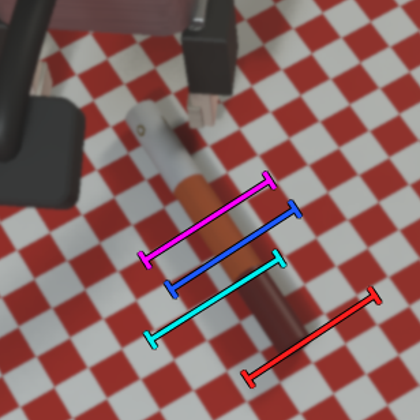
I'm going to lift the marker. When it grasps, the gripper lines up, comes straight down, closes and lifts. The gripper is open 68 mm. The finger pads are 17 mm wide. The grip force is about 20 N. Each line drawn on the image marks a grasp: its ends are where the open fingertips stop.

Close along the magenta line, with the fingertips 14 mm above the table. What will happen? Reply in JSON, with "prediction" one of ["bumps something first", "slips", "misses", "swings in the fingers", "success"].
{"prediction": "slips"}
